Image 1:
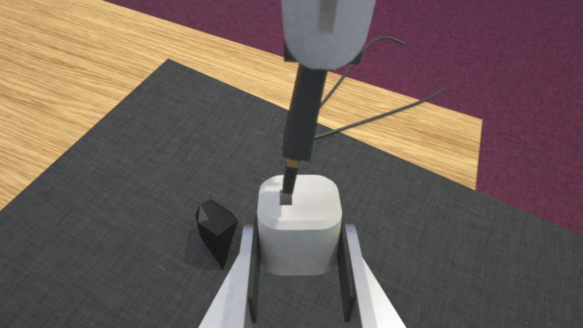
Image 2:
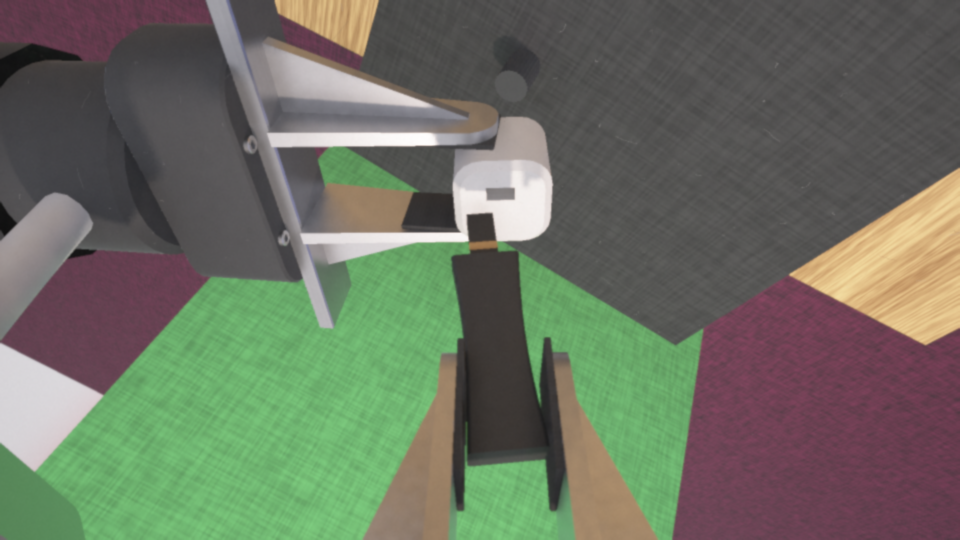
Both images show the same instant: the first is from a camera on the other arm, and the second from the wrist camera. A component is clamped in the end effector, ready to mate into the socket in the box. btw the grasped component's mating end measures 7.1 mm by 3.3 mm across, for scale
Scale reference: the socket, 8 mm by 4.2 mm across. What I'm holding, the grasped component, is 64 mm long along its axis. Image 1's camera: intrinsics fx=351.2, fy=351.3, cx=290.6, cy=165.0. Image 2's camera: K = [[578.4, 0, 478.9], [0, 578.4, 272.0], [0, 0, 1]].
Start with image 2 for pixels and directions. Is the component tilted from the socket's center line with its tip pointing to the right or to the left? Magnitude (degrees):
5° left
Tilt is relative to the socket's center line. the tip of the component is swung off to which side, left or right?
left
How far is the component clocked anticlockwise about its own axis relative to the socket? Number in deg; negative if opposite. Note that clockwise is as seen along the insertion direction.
-1
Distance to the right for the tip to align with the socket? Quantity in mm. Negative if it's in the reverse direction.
6
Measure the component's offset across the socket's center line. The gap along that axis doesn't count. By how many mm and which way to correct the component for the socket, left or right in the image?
6 mm right
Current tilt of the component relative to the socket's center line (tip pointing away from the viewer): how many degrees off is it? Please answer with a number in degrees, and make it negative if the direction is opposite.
-10
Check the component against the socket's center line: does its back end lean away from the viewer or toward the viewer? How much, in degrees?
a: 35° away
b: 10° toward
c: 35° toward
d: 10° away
d
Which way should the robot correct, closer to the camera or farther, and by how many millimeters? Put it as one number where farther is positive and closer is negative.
-1 mm
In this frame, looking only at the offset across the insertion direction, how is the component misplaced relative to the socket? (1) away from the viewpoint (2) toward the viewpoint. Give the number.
1
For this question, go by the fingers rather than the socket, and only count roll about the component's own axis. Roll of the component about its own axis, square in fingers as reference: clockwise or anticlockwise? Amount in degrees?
0°
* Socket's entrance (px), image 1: [285, 197]
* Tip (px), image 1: [287, 187]
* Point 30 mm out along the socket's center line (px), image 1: [284, 119]
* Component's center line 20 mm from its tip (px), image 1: [299, 130]
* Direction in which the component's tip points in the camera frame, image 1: [-0.17, 0.84, 0.51]
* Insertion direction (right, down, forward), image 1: [0.00, 0.81, 0.59]
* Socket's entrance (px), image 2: [500, 194]
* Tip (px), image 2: [479, 217]
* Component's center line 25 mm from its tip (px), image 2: [488, 294]
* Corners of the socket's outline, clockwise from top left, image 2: [486, 188], [515, 187], [515, 200], [486, 200]
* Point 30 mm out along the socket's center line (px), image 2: [503, 268]
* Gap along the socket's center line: 9 mm
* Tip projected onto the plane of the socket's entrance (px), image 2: [479, 196]
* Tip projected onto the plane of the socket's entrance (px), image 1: [287, 208]
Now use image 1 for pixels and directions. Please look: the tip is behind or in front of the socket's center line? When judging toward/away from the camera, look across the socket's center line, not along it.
In front
